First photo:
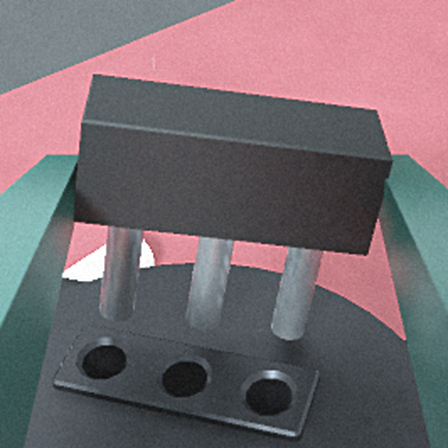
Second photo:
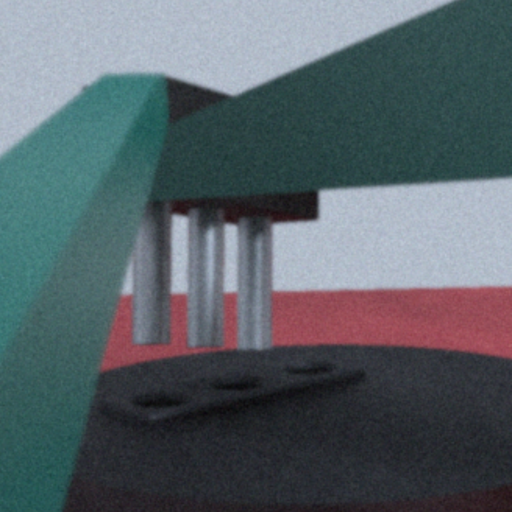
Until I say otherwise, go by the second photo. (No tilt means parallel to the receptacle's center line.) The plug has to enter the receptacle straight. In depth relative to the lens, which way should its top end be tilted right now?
Toward the lens
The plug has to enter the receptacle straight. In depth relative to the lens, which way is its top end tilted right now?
Away from the lens
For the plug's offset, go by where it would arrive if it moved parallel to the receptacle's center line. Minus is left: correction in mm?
4.1 mm
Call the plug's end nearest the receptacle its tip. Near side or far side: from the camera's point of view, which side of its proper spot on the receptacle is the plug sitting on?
Far side
